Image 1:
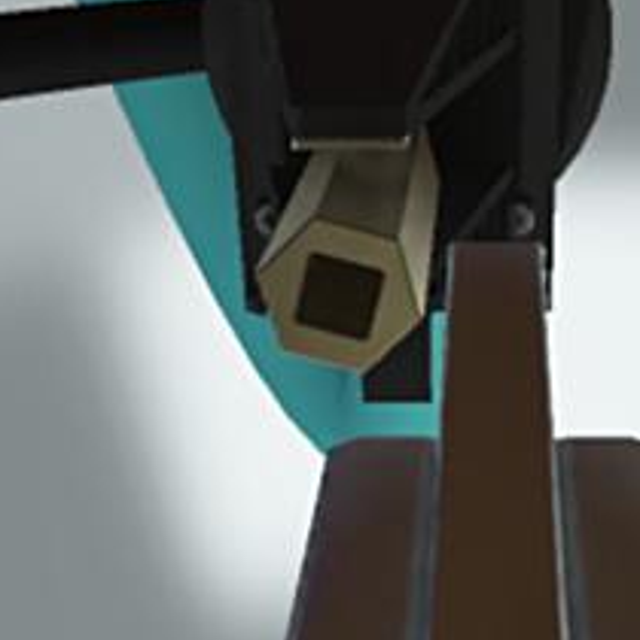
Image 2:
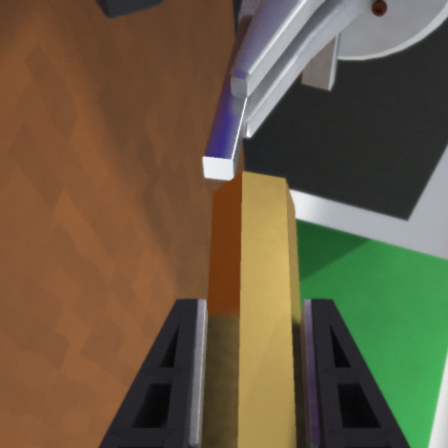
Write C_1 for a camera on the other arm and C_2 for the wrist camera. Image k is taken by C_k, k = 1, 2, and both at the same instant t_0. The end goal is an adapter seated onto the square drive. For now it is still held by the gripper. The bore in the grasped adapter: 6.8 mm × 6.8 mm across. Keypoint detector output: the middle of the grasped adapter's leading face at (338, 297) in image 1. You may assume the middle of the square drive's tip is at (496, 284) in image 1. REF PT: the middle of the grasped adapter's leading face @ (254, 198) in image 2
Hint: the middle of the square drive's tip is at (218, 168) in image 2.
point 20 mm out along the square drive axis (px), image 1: (496, 171)
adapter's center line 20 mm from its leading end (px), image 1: (358, 229)
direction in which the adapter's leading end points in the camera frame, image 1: [-0.02, 0.47, -0.88]
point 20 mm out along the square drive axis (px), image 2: (199, 244)
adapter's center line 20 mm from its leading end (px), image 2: (254, 297)
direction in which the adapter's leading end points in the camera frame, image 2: [0.00, -0.84, 0.55]
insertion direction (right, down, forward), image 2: [0.14, -0.83, 0.54]
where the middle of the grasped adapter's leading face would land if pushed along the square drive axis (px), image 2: (268, 125)
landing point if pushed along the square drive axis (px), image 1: (315, 412)
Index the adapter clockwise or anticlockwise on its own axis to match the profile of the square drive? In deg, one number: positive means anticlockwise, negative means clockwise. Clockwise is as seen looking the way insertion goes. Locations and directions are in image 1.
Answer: -16
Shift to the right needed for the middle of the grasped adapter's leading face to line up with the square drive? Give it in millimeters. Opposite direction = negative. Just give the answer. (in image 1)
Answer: 12
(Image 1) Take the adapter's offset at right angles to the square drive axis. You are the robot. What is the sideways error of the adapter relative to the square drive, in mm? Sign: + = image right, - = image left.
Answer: -12 mm
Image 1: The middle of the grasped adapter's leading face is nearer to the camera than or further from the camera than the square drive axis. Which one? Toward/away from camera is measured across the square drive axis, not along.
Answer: further
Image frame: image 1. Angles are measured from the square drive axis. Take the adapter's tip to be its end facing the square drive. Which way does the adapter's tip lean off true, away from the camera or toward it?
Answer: Toward
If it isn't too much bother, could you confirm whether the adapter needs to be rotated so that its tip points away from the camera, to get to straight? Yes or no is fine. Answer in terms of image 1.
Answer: Yes
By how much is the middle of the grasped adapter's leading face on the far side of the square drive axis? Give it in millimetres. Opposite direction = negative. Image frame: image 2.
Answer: -15
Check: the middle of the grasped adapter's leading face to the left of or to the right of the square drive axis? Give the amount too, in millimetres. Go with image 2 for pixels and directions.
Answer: right, 8 mm
